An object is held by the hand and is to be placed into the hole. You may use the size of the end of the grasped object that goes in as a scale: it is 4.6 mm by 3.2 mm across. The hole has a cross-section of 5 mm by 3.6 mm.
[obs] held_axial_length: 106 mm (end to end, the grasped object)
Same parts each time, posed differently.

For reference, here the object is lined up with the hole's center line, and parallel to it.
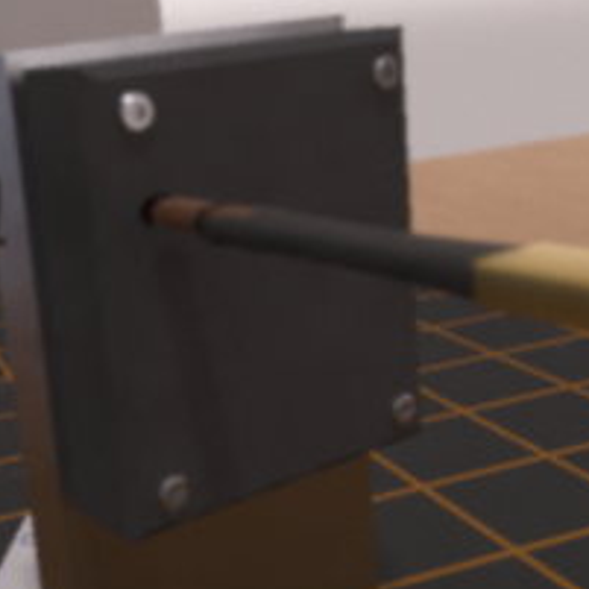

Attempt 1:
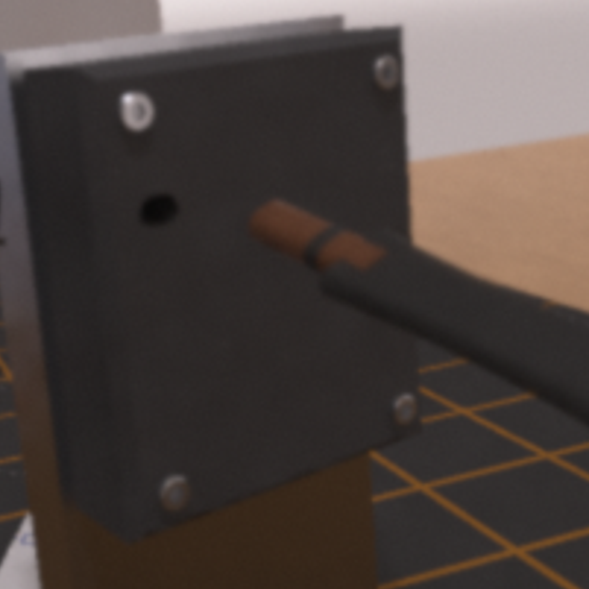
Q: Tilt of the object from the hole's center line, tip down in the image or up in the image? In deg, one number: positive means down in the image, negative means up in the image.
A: -11
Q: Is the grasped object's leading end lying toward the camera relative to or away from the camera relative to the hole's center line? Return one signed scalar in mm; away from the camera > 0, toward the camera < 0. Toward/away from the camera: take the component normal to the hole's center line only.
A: -0.6
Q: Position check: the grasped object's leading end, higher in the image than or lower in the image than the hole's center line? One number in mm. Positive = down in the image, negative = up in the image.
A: -1.0
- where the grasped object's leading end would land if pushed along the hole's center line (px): [156, 202]
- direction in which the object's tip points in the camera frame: [-0.52, -0.32, 0.79]
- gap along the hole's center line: 19.8 mm
